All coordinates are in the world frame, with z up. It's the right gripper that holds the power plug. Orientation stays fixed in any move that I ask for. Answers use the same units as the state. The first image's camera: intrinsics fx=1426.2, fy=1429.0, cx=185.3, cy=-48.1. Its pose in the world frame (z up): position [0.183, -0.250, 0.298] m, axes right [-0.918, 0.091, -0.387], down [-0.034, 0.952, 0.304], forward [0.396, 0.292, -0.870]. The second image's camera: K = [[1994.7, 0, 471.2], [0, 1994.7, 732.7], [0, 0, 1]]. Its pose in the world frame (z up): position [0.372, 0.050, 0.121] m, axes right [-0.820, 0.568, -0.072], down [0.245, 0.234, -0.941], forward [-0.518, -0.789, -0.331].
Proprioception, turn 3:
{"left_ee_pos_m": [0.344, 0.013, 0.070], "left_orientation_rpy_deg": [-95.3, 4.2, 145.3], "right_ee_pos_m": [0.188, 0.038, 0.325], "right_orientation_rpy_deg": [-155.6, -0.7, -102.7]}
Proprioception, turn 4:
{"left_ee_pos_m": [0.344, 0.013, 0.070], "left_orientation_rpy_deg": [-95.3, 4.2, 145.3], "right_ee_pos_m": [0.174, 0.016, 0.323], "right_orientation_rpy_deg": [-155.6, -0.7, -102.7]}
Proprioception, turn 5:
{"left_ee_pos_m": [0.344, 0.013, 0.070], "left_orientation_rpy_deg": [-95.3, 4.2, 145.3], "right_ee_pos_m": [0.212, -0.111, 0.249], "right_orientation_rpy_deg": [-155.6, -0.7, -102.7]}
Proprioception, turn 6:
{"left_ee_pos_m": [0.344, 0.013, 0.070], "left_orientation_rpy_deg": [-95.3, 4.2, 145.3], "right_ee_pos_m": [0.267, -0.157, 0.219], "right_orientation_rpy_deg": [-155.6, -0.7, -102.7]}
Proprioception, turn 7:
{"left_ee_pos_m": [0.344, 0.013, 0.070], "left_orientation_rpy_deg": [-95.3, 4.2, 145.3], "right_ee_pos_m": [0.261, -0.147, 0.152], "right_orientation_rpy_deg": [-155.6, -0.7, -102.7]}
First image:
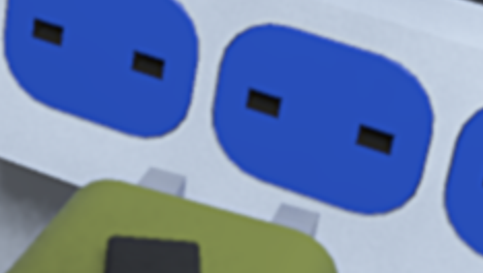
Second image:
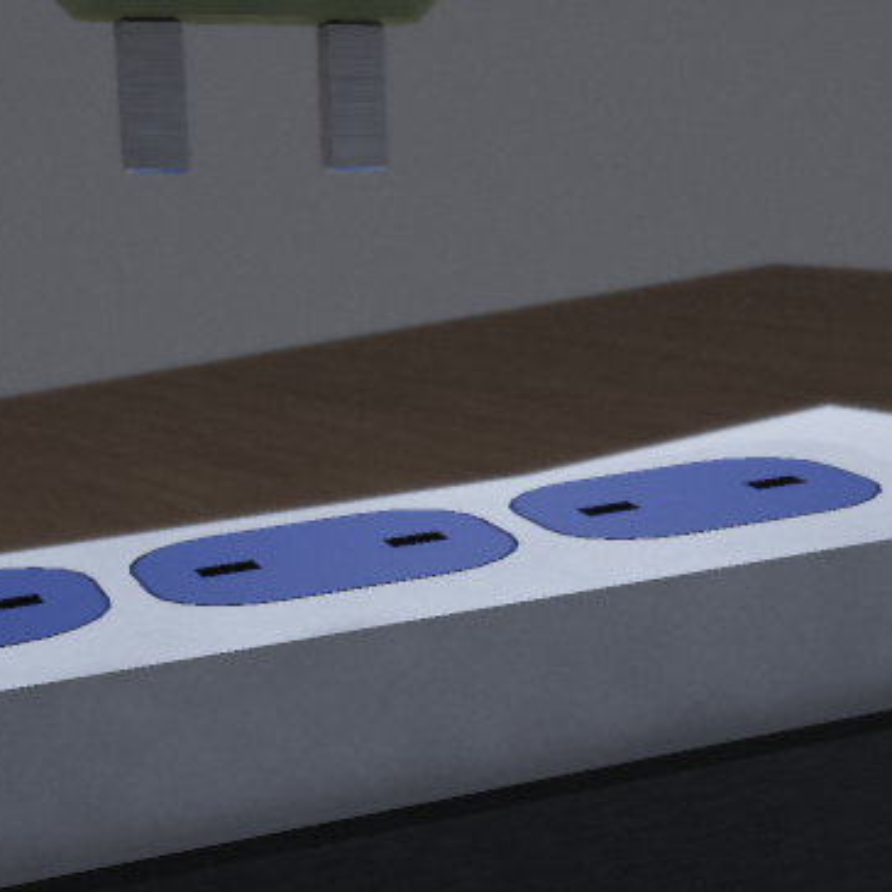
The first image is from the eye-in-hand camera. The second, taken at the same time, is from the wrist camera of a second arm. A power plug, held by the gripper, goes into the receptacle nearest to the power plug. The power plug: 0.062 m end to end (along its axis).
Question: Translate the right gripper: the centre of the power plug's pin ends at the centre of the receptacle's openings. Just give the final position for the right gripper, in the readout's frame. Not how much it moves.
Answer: [0.260, -0.142, 0.111]

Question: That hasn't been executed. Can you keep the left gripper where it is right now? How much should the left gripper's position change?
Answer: [0.000, 0.000, 0.000]

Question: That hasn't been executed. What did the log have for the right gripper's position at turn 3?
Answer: [0.188, 0.038, 0.325]

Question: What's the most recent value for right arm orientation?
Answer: [-155.6, -0.7, -102.7]

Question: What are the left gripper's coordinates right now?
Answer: [0.344, 0.013, 0.070]
